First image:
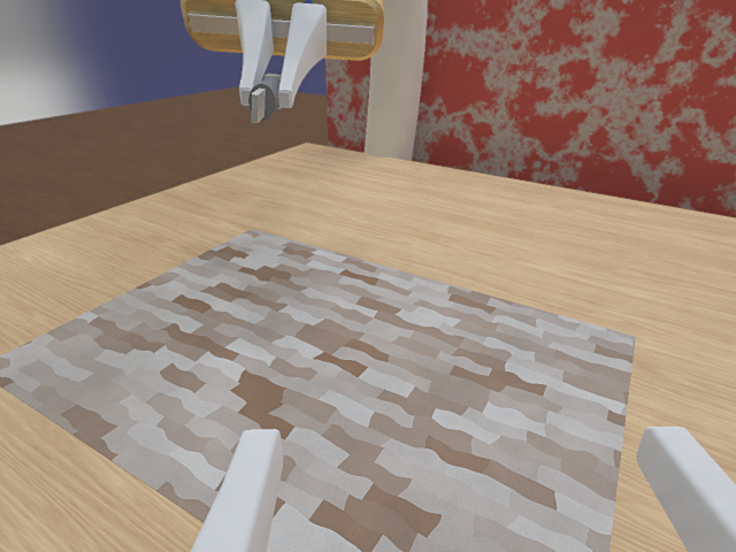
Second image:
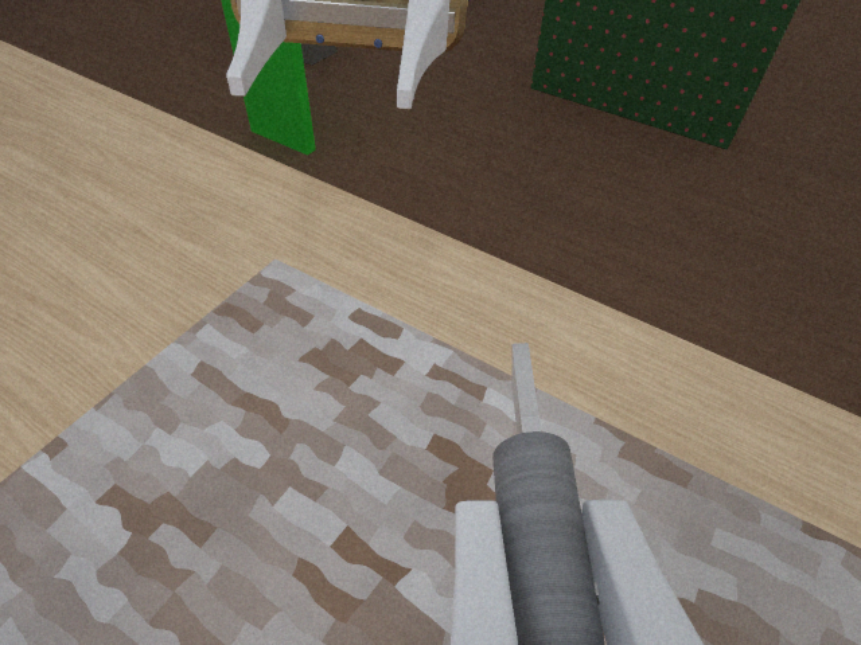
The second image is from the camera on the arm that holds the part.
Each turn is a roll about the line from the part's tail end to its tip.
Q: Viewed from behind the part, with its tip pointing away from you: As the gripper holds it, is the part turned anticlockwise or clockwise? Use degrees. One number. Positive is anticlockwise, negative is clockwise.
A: 5

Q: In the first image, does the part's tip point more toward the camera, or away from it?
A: Toward
